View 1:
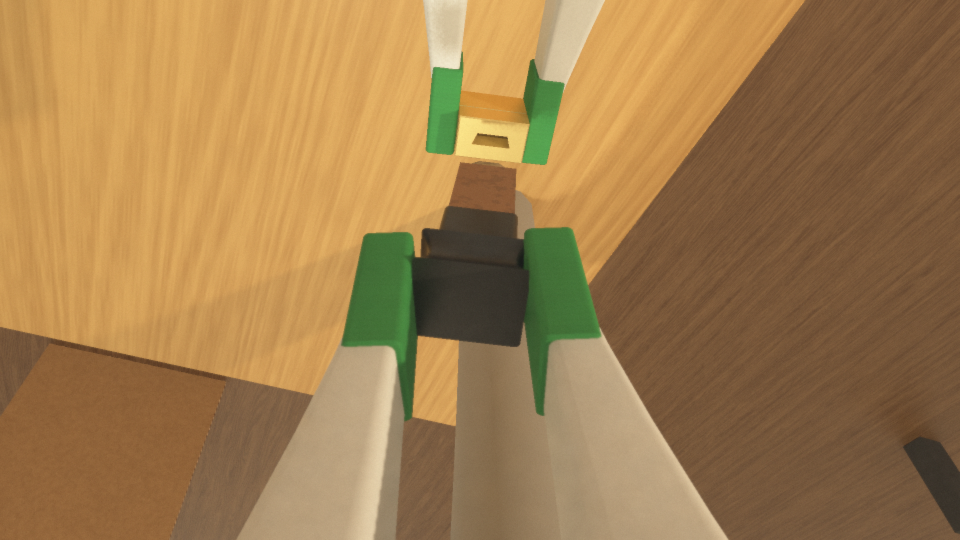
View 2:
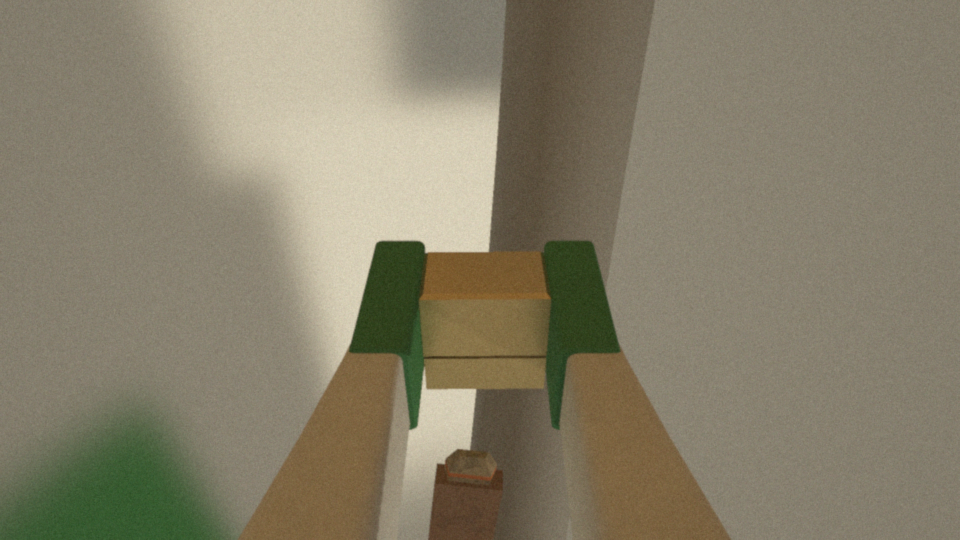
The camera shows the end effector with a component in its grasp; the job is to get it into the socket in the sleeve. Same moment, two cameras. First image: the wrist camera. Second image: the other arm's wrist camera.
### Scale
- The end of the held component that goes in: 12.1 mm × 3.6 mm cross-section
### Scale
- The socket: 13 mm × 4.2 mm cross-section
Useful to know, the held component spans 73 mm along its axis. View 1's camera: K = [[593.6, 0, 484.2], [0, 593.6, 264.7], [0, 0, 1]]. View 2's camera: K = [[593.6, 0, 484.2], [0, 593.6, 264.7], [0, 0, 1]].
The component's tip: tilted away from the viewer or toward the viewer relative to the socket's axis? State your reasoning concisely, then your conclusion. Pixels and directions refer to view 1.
If it were straight, the component would be seen about 27° from end-on
It's seen about 21° from end-on
Its rear end leans 27 - 21 = 6° toward the viewer, so its tip points away from the viewer
Answer: Away

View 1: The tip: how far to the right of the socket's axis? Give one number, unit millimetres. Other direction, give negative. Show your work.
Tip at (488, 165), socket at (491, 140)
Gap along the axis ≈ 25.3 mm
Pushed straight in, it lands at (484, 130)
Its miss has a component of 5.3 px to the left
Scale that way ≈ 3.02 px/mm
Offset = 5.3 / 3.02 = 1.8 mm
Answer: -1.8

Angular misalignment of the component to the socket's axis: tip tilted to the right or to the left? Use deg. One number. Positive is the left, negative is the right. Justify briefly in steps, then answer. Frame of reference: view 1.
Tip at (488, 165)
50 mm back along its center line: (476, 246)
If it were straight, that would be at (499, 266)
The difference has a component of 20.1 px to the left
At about 4.43 px/mm, that's 20.1 / 4.43 = 4.5 mm
Its rear end leans asin(4.5 / 50) = 5° that way, so its tip points to the right
Answer: -5

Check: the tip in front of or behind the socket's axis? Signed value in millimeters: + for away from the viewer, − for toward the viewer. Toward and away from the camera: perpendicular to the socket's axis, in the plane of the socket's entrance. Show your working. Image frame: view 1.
View 1: tip at (488, 165), socket at (491, 140)
View 2: tip at (472, 453), socket at (484, 364)
Let g be the gap along the axis, d the offset away from view 1's camera, and s the offset to the right in view 1
s ≈ -1.8 mm
In view 1 it looks 7.0 mm out along the axis: 0.42 g + 0.91 d + 0.01 s = 7.0
In view 2 it looks 20.3 mm out along the axis: 0.7 g - 0.69 d + 0.18 s = 20.3
Solving: g = 25.5 mm, d = -4.0 mm
Answer: -4.0

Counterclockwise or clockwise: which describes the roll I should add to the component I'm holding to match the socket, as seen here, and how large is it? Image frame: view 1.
Clockwise, 3°.
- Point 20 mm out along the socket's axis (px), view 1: (495, 168)
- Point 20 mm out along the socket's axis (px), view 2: (484, 426)
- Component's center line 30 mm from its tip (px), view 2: (460, 536)
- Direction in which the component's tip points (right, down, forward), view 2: [0.12, -0.86, -0.50]
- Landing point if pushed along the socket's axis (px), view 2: (471, 376)

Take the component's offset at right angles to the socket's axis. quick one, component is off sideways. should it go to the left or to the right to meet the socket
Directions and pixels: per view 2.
to the right

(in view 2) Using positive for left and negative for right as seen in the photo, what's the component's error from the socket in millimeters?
+2.8 mm
